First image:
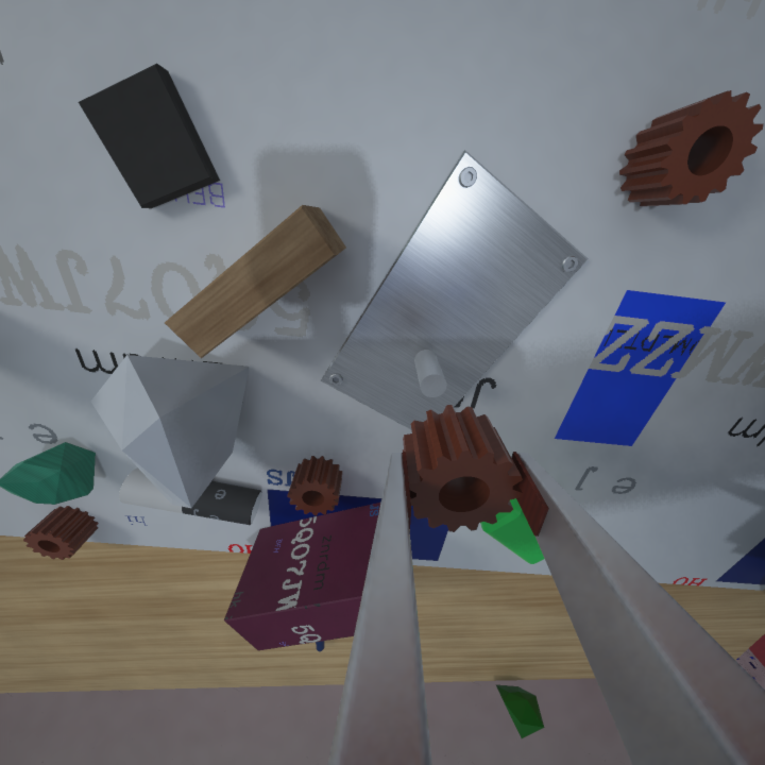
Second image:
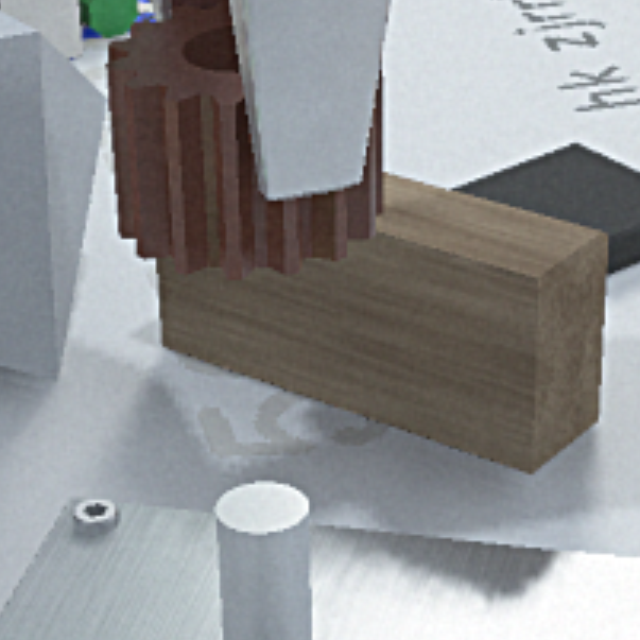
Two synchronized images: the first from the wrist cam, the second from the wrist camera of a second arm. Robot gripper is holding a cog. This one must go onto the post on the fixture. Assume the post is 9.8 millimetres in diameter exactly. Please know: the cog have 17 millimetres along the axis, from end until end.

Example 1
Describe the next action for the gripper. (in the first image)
It's lined up and straight, so push it straight on.
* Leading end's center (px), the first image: (449, 444)
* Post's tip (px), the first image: (433, 386)
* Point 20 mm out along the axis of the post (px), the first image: (442, 417)
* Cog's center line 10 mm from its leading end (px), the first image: (457, 471)
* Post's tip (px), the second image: (262, 507)
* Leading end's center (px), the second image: (249, 217)
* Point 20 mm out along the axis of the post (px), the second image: (254, 339)
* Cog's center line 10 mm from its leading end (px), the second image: (245, 121)
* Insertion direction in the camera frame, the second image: [0.08, 0.80, 0.60]
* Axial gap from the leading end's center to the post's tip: 33.1 mm
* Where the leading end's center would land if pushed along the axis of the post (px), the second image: (262, 504)
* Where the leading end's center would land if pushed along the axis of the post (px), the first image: (432, 385)
